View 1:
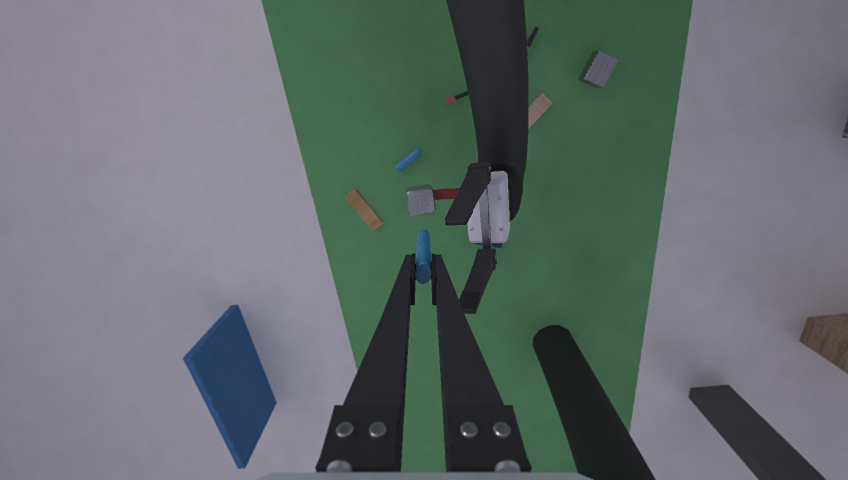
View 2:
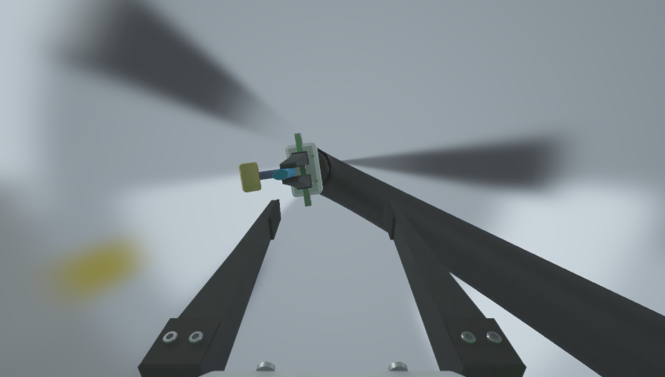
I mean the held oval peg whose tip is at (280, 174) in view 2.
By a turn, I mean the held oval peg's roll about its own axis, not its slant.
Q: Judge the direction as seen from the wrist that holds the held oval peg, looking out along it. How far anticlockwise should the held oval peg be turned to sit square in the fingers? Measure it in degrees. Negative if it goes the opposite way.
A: 5
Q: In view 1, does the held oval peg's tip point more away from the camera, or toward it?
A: away
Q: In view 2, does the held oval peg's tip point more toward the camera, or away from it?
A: toward
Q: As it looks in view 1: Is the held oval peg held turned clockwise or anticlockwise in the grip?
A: clockwise
